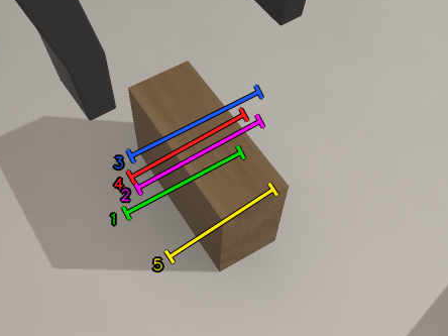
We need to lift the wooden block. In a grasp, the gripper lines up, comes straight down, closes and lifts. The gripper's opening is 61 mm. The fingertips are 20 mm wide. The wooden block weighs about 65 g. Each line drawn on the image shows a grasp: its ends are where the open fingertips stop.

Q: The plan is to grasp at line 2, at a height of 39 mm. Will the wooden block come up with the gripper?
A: Yes.
